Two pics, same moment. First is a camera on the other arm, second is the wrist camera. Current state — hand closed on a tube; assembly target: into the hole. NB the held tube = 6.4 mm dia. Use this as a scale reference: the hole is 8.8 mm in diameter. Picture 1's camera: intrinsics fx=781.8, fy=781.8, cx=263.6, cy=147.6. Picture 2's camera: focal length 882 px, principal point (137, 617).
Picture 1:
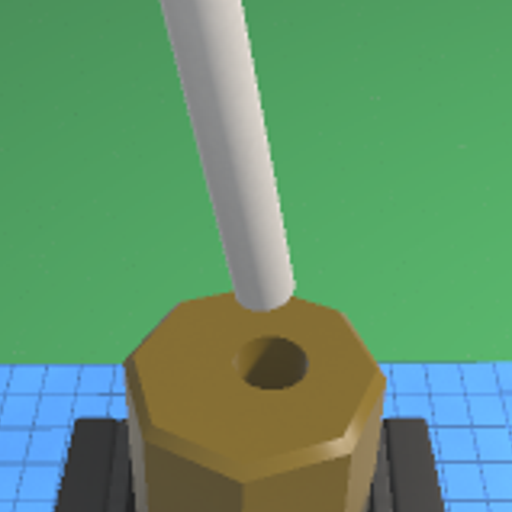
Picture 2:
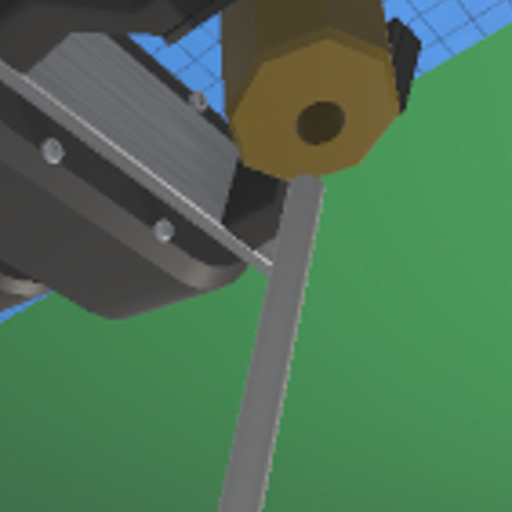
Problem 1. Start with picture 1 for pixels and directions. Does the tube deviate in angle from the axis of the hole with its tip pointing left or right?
right
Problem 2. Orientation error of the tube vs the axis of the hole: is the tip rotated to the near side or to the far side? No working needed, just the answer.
far side
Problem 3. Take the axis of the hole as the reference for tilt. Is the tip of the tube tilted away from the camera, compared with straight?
Yes
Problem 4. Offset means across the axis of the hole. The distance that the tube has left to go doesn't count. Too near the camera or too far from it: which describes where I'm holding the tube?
Too near the camera.
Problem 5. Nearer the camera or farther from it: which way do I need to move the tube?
Farther from it.
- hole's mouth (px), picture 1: (271, 362)
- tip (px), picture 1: (264, 288)
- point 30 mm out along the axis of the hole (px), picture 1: (279, 137)
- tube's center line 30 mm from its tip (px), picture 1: (209, 39)
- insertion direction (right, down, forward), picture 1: [-0.02, 0.88, 0.48]
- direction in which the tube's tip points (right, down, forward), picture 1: [0.15, 0.80, 0.59]
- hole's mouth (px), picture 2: (320, 123)
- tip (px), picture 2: (306, 189)
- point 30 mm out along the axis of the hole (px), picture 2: (333, 253)
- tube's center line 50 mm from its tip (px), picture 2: (258, 421)
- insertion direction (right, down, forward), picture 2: [0.00, -0.93, 0.37]
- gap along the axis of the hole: 13.8 mm
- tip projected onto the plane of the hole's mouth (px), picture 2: (300, 132)
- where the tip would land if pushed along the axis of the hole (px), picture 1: (261, 383)
